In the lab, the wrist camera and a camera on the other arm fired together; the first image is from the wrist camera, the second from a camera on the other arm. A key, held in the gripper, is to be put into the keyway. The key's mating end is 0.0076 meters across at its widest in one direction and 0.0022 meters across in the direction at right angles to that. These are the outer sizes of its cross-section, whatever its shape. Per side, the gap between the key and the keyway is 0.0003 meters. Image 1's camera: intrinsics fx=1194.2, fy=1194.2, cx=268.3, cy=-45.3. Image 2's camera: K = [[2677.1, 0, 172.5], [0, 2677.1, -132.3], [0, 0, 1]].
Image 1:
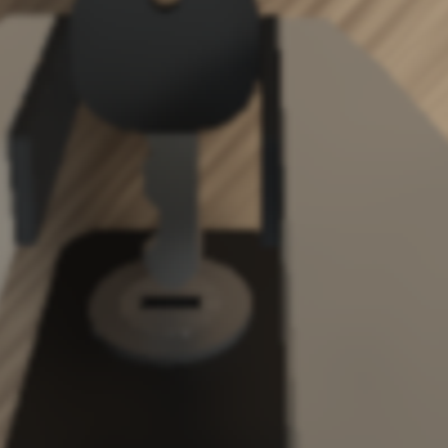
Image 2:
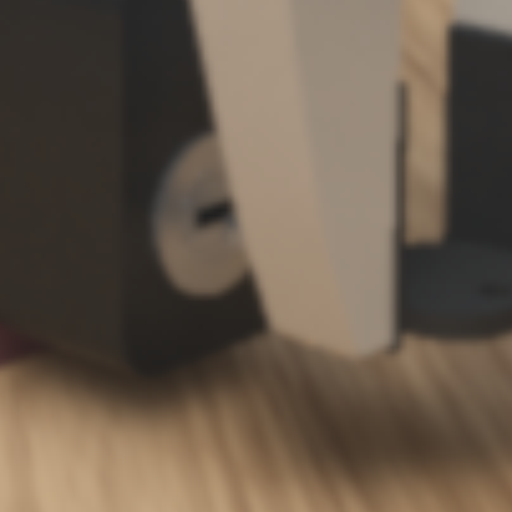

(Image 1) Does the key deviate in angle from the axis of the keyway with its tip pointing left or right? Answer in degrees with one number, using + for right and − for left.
0.0
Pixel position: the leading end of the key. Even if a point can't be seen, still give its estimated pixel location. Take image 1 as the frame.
[172, 283]
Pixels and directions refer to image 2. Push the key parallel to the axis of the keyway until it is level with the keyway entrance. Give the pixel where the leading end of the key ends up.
[216, 218]
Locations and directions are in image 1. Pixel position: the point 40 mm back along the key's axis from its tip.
[165, 9]
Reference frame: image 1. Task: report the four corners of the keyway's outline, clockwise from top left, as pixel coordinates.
[141, 296], [201, 296], [200, 309], [139, 309]
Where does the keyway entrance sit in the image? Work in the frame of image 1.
[170, 302]
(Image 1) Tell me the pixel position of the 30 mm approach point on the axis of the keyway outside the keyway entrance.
[165, 103]
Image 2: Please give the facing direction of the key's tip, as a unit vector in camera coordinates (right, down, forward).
[-0.72, -0.13, 0.68]
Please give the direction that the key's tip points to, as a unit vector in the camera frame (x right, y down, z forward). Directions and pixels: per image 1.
[-0.01, 0.94, 0.35]
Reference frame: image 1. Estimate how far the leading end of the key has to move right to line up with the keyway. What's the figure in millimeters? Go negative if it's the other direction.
-0.4
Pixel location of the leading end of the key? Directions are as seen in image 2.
[230, 223]
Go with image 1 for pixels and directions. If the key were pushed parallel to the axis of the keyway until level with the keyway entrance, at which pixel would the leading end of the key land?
[173, 299]
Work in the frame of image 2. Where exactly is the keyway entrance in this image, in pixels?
[217, 212]
